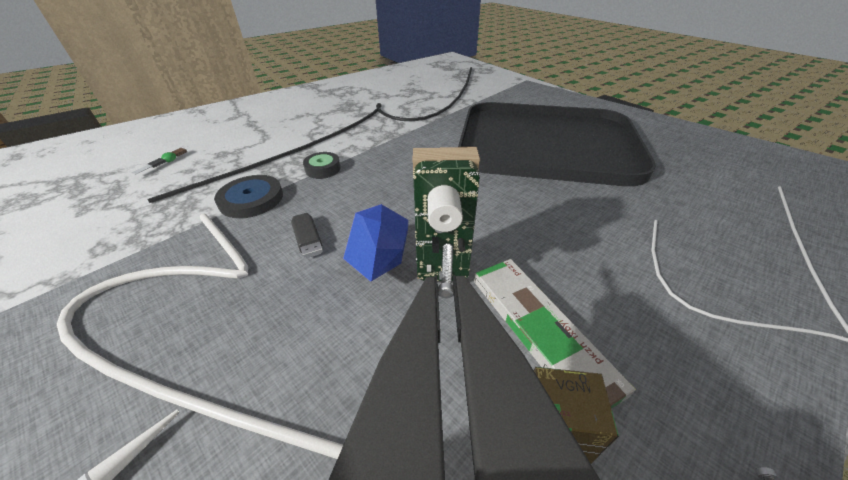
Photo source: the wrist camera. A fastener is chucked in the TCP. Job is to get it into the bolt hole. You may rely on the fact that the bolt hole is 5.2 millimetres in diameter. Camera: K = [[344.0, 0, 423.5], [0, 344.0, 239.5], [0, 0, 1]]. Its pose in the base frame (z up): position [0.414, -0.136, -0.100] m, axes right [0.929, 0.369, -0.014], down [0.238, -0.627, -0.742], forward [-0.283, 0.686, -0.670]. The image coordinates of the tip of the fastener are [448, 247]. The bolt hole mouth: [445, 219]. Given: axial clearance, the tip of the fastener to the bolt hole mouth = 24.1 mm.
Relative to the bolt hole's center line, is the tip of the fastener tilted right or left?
Right
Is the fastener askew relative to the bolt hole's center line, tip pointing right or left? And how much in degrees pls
Right, 6°
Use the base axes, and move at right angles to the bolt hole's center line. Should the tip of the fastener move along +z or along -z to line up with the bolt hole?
-z
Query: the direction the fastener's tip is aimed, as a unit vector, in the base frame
[-0.29, 0.96, 0.00]
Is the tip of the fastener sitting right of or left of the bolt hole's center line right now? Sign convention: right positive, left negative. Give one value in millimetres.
0.0
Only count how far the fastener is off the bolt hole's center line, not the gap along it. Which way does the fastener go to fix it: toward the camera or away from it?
Away from the camera, 4.0 mm.
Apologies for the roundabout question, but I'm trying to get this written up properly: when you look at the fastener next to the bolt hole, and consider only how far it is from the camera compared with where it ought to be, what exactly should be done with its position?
Move it farther from the camera
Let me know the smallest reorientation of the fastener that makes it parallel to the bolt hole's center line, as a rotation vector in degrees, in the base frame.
[0, 0, 6]
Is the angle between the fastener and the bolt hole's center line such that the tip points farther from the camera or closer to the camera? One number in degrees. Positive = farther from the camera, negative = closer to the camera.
1
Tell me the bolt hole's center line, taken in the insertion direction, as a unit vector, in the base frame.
[-0.38, 0.92, 0.00]
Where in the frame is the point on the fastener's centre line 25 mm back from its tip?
[445, 292]
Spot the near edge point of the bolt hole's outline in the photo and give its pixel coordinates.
[445, 215]
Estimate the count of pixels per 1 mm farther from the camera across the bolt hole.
1.6
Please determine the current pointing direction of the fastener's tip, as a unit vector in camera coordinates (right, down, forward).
[0.09, -0.67, 0.74]
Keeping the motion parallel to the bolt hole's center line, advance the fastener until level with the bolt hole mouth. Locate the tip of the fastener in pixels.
[444, 212]
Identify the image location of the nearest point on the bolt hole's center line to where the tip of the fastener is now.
[448, 253]
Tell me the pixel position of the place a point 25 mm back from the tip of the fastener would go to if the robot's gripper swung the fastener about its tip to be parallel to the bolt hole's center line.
[452, 293]
